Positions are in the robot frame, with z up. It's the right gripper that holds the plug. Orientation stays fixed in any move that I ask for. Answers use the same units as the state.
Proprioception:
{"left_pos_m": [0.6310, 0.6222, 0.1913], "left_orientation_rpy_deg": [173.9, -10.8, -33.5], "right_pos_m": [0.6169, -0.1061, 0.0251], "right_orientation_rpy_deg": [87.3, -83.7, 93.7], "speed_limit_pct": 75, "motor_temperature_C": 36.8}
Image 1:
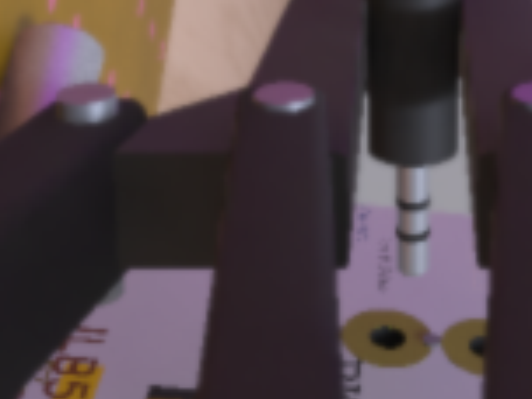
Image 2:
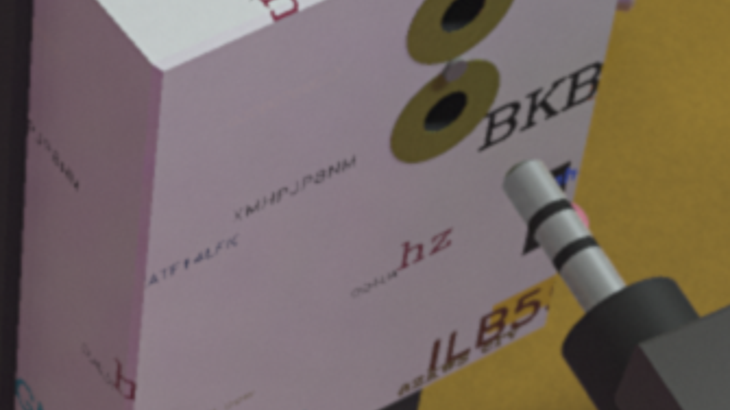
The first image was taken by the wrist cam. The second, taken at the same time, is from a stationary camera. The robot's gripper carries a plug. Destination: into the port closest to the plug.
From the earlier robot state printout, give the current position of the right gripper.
[0.6169, -0.1061, 0.0251]
